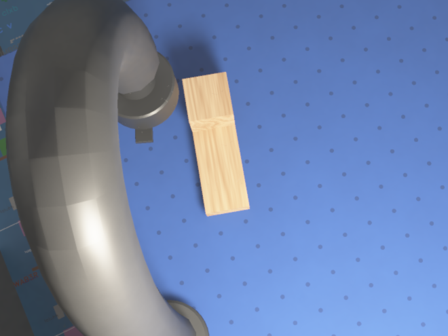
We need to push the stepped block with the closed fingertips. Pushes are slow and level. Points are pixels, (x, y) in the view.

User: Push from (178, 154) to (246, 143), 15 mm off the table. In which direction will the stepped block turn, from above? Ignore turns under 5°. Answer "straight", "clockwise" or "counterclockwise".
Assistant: counterclockwise
